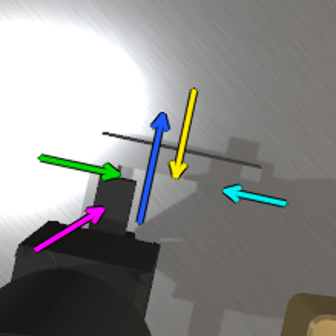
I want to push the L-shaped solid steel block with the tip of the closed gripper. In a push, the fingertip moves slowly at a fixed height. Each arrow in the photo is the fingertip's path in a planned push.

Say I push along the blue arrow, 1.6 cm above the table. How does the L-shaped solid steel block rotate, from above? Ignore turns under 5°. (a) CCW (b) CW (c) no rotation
c
